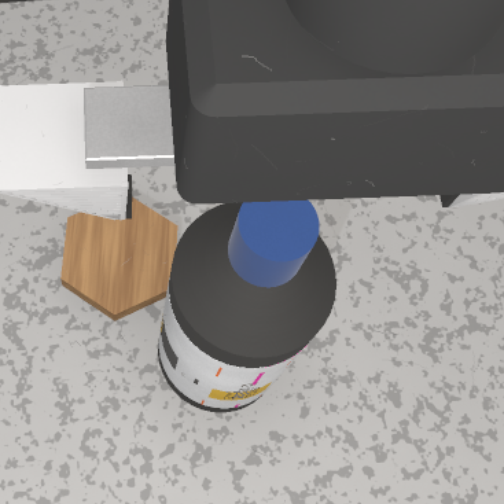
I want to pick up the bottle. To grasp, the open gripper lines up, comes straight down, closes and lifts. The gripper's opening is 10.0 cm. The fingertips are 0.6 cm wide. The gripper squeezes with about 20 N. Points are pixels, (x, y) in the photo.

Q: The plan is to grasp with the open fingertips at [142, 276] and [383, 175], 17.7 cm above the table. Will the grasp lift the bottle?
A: Yes.
